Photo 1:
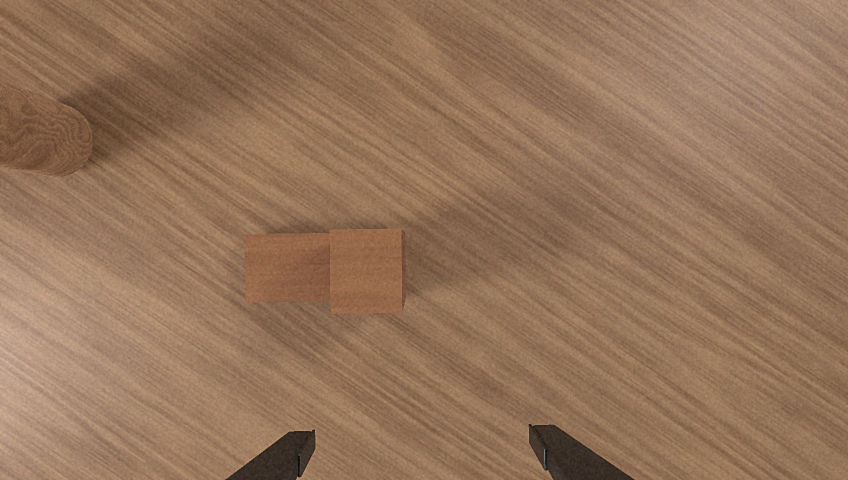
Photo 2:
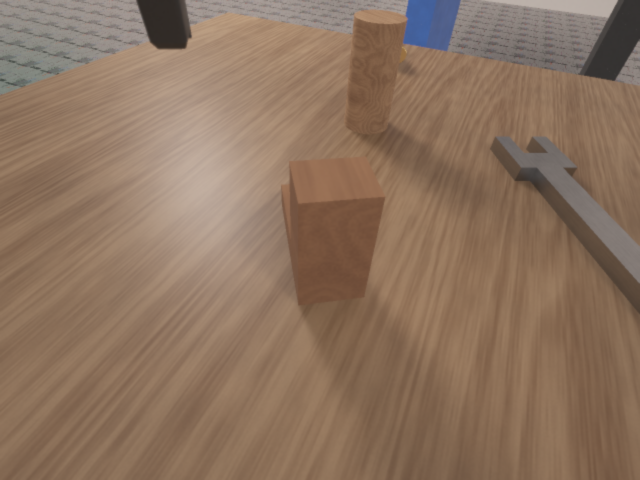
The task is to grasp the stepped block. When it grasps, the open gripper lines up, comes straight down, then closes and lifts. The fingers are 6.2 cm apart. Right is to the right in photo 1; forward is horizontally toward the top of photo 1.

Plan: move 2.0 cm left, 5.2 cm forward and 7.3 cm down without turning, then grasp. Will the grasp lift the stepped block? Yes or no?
Yes

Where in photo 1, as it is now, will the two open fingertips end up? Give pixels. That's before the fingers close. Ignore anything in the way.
(303, 254) and (446, 251)

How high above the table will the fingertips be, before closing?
6.6 cm

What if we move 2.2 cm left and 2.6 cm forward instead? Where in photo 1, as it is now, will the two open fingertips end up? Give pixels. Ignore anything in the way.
(240, 349) and (454, 343)

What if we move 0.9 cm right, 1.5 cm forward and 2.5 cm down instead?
(356, 367) and (538, 363)

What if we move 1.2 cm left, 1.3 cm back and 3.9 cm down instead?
(304, 434) and (473, 430)

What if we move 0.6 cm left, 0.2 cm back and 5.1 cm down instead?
(326, 395) and (485, 391)

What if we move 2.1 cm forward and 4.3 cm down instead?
(338, 339) and (504, 335)

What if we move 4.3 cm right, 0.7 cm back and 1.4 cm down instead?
(460, 445) and (654, 440)
